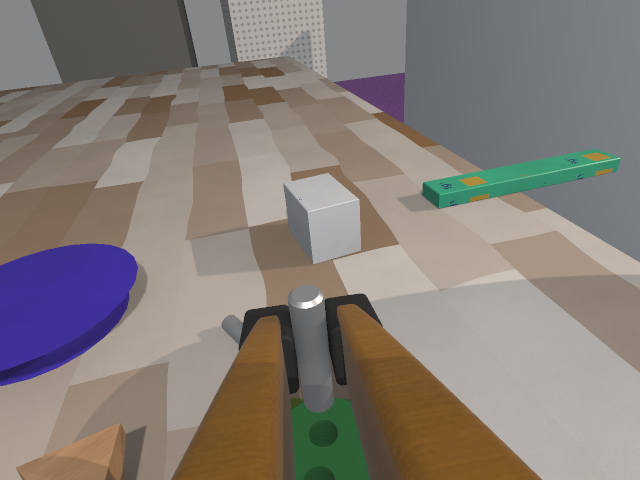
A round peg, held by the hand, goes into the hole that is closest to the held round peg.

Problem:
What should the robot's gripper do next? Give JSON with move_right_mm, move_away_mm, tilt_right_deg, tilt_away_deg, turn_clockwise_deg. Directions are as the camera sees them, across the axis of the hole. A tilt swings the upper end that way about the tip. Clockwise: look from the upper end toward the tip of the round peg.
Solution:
{"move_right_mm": 0.0, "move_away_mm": -0.8, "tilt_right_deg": 0, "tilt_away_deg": 0, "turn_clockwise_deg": 0}
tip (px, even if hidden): (319, 401)
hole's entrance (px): (323, 433)
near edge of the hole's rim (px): (325, 447)
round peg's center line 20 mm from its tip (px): (311, 345)
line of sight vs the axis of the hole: 33 degrees
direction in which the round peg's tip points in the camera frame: [0.08, 0.85, 0.52]
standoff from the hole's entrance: 12 mm
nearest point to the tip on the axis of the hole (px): (319, 404)
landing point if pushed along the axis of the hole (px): (322, 430)
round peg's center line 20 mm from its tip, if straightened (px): (311, 345)
